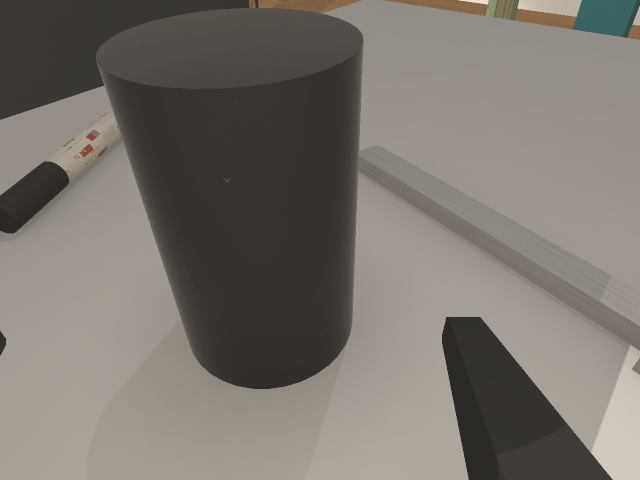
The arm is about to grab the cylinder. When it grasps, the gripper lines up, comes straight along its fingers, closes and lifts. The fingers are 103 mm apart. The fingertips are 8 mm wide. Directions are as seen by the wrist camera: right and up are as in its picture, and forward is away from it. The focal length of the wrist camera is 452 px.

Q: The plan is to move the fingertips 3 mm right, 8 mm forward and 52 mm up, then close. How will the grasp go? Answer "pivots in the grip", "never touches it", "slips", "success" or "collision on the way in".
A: success

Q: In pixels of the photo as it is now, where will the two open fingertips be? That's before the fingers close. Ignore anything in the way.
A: [35, 115] and [449, 109]

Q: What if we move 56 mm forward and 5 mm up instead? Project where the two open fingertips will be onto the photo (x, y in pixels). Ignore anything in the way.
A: [110, 285] and [400, 282]

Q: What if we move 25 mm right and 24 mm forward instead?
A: [146, 312] and [509, 310]

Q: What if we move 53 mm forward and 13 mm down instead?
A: [106, 337] and [401, 335]
